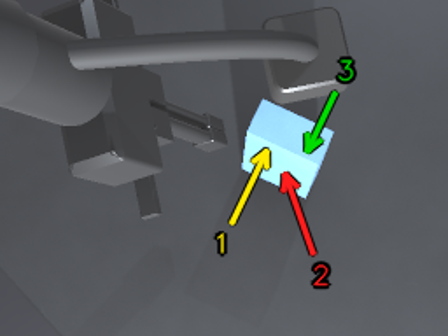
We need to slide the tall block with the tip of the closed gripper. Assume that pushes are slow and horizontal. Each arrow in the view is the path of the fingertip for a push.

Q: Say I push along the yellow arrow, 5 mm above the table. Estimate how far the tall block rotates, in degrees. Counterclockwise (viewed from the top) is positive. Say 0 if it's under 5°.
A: -47
